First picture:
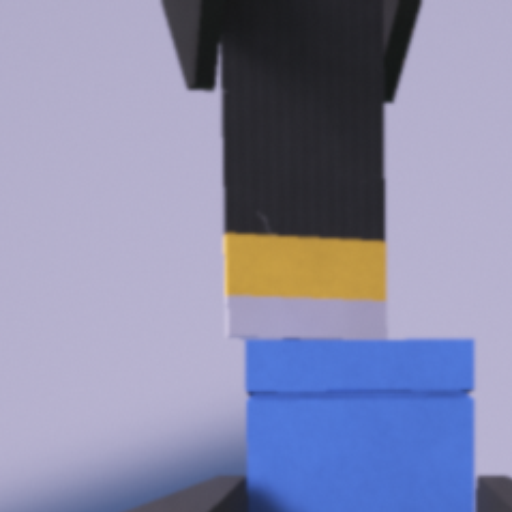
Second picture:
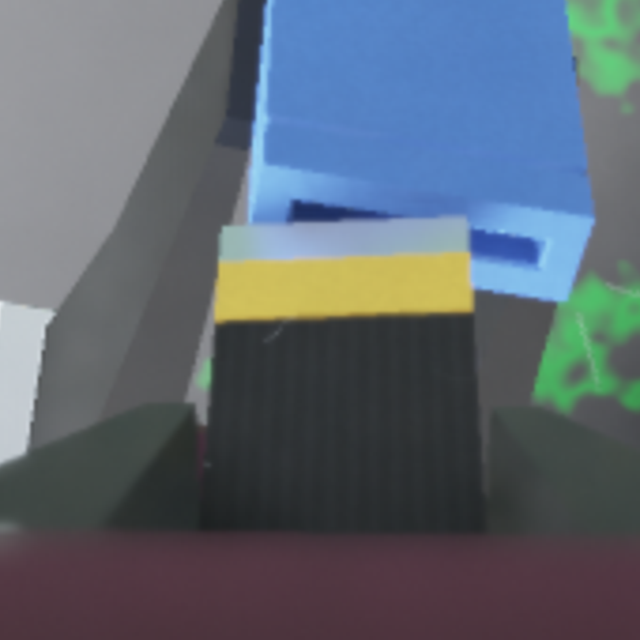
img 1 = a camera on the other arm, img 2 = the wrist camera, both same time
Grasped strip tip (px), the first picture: [308, 339]
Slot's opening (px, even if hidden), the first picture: [358, 343]
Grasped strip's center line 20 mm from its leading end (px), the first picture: [304, 137]
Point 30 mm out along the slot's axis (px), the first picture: [354, 38]
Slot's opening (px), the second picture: [418, 235]
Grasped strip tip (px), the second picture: [344, 228]
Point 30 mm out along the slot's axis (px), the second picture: [428, 547]
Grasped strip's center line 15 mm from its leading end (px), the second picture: [343, 370]
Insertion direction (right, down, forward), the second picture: [0.01, -0.73, 0.68]
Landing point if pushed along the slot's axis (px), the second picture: [344, 223]
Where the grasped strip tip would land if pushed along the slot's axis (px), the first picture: [308, 344]
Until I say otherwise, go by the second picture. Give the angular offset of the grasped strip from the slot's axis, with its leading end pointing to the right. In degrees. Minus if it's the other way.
0
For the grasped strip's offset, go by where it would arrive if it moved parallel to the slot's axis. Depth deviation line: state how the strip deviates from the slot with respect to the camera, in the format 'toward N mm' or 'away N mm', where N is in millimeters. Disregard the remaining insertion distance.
toward 1.0 mm
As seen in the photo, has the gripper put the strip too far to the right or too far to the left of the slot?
It has put it too far to the left.
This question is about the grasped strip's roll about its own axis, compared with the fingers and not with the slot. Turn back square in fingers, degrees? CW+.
+3°
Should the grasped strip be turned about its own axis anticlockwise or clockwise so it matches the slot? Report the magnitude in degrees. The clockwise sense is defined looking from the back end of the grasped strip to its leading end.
14° clockwise
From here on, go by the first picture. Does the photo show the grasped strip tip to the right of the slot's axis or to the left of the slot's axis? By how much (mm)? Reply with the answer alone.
5.1 mm left
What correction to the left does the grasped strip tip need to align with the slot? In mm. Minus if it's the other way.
-5.1
